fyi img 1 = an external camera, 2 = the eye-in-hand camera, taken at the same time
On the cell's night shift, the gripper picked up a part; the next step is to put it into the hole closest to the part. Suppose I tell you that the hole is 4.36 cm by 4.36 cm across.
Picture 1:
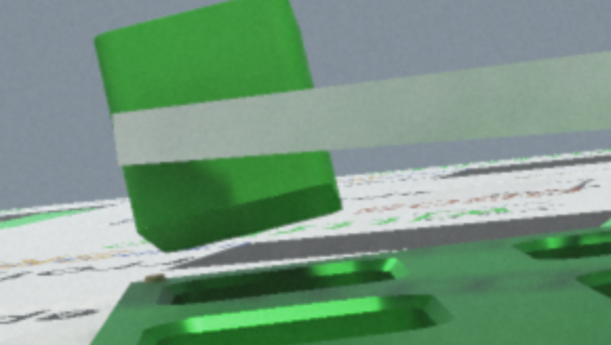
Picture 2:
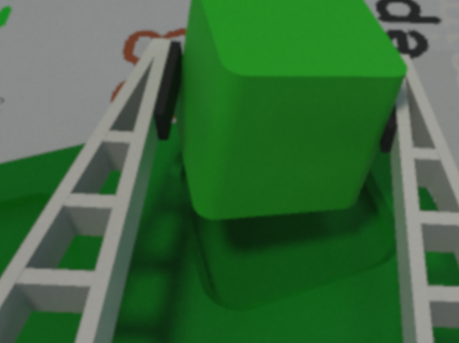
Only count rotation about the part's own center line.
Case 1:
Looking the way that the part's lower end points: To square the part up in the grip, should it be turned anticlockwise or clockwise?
Clockwise
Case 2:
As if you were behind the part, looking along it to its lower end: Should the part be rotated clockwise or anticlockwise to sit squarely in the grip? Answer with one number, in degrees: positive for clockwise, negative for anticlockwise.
18.0
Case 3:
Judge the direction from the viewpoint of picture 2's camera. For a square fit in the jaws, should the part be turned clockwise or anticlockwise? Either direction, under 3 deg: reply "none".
Clockwise
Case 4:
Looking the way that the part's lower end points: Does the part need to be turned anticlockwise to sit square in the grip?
No
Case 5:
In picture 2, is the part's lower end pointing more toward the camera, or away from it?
Away
